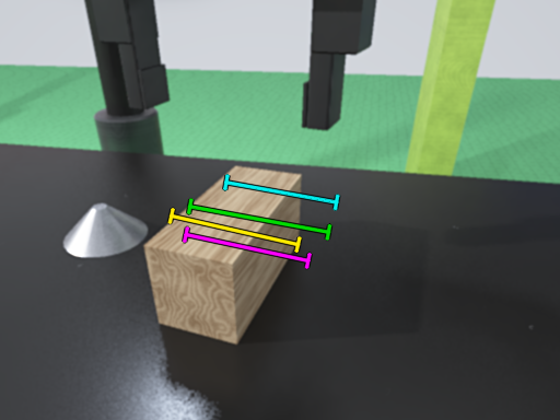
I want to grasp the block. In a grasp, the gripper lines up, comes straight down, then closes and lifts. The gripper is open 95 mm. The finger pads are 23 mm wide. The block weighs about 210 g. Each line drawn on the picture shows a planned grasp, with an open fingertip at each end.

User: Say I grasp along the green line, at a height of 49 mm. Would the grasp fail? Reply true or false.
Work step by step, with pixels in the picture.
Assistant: Open fingertips: (189, 206) and (328, 232)
Way in: clear.
The fingers overlap it by 7 mm from their tips.
Width at the pads: 51 mm
Once gripped, the pads press on it head-on.
Weight: about 210 g
Center of mass: (236, 242), 1 mm horizontally from the middle of where it's gripped
The pads can hold that.
Answer: false
